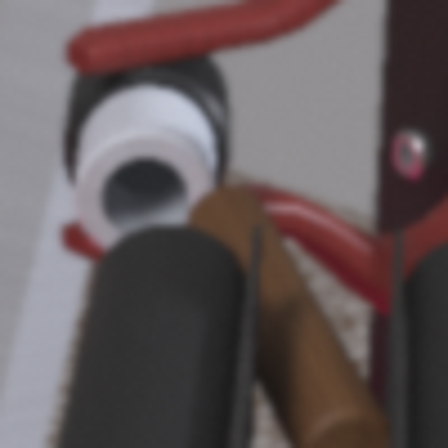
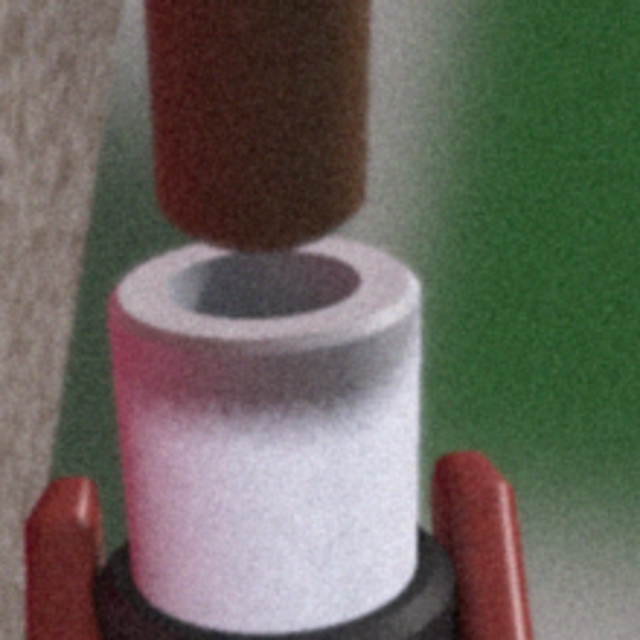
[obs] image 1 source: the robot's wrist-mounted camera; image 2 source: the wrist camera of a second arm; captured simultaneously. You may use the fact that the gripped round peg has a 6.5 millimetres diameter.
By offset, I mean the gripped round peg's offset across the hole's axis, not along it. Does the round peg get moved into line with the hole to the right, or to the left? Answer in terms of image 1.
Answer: left
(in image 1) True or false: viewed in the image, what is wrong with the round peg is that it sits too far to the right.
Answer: True
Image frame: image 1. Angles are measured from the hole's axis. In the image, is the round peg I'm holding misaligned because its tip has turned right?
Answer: No
